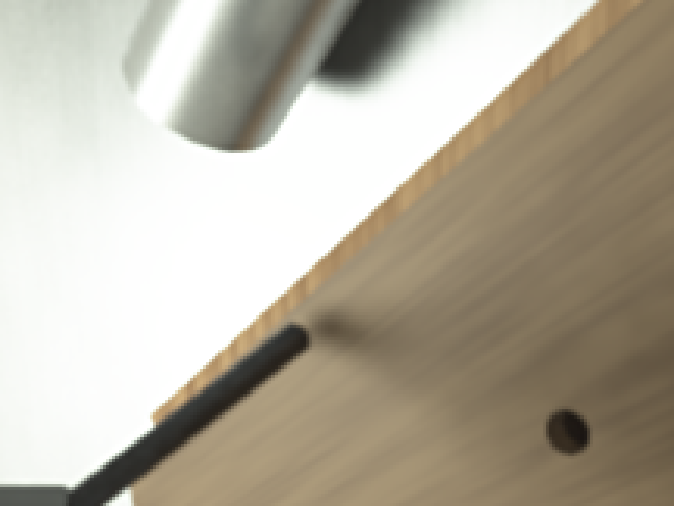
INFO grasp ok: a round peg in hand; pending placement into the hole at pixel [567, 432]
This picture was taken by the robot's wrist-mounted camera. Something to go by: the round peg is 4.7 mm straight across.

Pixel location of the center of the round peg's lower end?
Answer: (302,333)

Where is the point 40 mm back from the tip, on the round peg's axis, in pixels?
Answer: (86,499)

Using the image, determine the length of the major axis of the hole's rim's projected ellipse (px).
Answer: 49 px

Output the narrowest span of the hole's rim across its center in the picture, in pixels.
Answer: 42 px

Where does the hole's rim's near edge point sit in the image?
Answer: (588,425)

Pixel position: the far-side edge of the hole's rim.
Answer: (547,439)

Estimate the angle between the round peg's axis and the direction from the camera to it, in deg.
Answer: 58°

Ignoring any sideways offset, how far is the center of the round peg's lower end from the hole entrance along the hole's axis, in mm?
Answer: 2.1 mm

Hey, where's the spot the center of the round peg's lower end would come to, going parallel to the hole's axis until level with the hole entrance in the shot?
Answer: (312,329)

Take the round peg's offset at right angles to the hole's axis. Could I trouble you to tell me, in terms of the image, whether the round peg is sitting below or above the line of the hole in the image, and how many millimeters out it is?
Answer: Above, 25.2 mm

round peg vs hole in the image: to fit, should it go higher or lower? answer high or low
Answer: low

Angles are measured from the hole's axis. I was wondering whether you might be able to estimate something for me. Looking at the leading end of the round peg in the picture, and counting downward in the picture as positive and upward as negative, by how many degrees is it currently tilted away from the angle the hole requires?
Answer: -14°

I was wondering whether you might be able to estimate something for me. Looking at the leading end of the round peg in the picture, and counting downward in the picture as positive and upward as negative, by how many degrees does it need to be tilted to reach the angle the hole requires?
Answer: +14°

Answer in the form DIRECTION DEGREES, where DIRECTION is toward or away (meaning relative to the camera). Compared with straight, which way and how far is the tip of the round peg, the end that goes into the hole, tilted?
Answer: toward 13

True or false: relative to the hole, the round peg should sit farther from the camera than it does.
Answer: False

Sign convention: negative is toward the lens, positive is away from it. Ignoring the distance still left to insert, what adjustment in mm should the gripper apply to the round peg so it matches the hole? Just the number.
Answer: -31.1
